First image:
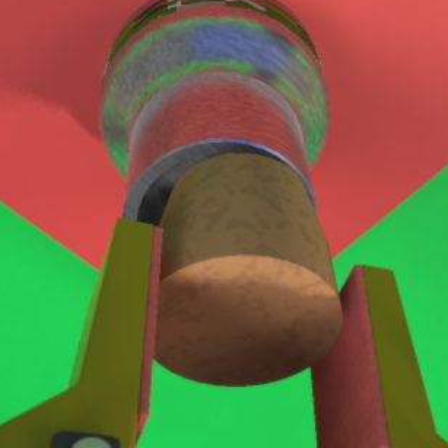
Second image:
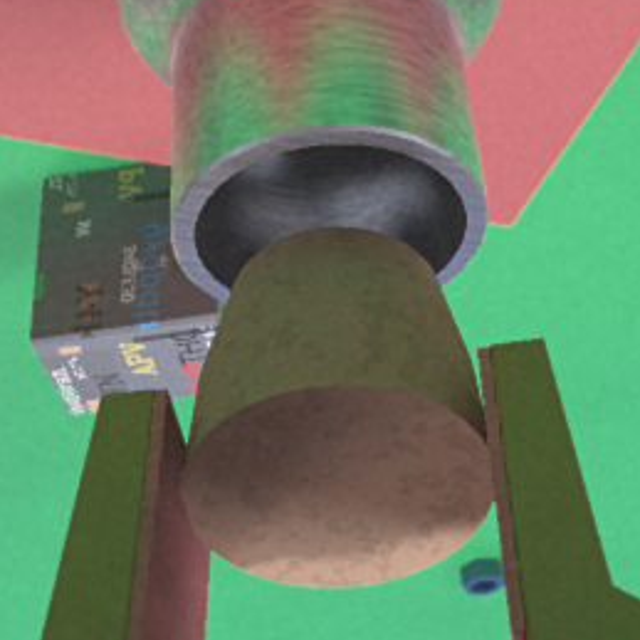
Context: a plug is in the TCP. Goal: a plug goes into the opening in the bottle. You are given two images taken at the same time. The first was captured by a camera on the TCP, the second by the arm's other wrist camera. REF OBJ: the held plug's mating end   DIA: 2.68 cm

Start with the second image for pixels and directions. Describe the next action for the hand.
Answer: Tilt the plug's rear end 2° to the right and 11° away from the viewer, pivoting on its leading end. Shift the plug 7.0 mm toward the viewer. Then push it straight in.
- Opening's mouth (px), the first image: x=221, y=224
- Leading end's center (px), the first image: x=239, y=204
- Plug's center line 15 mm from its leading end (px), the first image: x=240, y=276
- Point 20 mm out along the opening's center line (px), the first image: x=225, y=302
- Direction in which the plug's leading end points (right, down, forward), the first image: [-0.08, -0.62, 0.78]
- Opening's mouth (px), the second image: x=332, y=234
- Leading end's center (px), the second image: x=336, y=305
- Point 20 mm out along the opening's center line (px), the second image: x=345, y=404
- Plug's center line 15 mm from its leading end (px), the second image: x=338, y=416
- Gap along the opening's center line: 3.9 mm
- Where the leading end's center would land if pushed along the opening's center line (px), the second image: x=334, y=274
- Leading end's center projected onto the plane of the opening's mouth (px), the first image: x=238, y=191
